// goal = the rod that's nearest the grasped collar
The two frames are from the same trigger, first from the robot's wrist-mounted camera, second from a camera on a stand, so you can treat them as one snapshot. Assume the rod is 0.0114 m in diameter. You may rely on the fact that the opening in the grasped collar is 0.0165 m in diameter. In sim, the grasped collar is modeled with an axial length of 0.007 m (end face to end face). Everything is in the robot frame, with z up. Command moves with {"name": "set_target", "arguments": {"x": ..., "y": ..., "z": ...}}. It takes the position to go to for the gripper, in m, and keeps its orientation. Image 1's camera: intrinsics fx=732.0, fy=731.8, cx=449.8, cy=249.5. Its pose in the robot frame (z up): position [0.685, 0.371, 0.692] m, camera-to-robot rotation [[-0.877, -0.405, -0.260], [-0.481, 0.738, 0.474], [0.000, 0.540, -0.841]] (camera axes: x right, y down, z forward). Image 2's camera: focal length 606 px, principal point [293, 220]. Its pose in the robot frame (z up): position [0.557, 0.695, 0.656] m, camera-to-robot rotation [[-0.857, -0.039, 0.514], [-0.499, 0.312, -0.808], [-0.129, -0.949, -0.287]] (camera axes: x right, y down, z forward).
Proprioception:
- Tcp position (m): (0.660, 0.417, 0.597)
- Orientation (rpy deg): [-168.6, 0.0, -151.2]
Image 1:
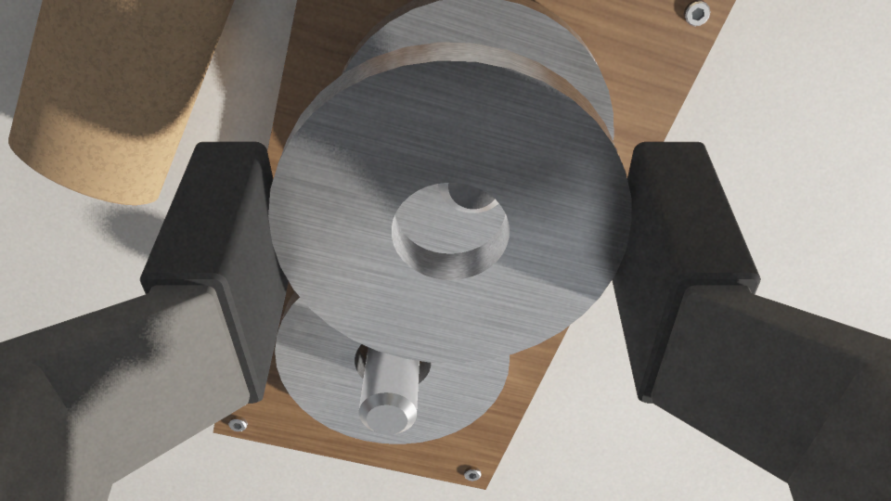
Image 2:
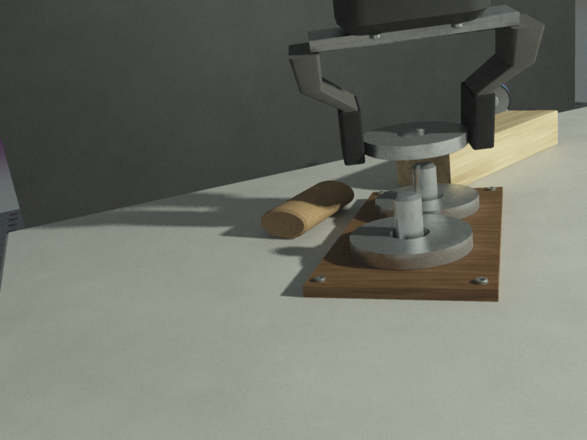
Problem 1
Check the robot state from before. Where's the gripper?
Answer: (0.660, 0.417, 0.597)
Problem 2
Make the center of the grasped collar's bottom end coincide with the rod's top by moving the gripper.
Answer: {"name": "set_target", "arguments": {"x": 0.656, "y": 0.416, "z": 0.588}}
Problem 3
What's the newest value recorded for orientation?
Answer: [-168.6, 0.0, -151.2]
